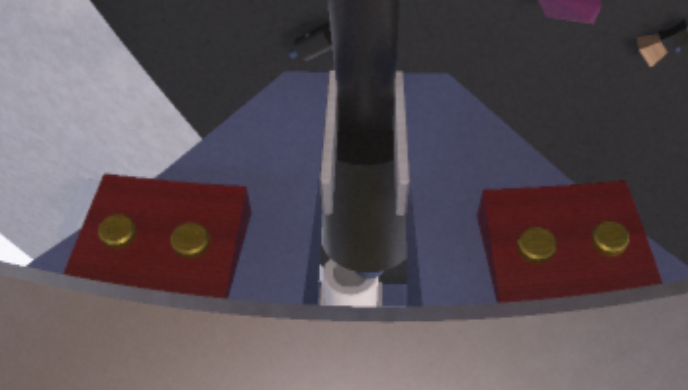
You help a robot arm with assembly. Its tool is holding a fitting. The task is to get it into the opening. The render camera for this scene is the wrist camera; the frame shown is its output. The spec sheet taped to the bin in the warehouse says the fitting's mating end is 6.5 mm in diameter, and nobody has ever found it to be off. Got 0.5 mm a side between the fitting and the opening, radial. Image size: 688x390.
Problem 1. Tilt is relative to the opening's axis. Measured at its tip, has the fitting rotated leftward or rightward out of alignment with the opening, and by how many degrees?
Rightward, 2°
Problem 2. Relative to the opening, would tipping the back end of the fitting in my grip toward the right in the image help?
Yes
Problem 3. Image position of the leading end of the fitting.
(369, 266)
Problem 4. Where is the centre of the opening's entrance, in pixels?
(350, 272)
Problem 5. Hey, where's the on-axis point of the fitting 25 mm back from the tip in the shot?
(368, 191)
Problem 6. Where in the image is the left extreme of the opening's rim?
(332, 272)
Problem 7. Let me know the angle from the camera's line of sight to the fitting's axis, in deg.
32
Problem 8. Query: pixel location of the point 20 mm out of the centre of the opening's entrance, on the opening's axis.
(350, 218)
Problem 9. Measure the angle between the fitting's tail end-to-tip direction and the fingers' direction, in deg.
91
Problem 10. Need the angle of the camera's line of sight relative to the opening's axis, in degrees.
31
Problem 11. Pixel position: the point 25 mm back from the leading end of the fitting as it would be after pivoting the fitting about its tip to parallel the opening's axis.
(371, 193)
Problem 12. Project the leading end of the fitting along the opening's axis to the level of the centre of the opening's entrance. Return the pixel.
(369, 272)
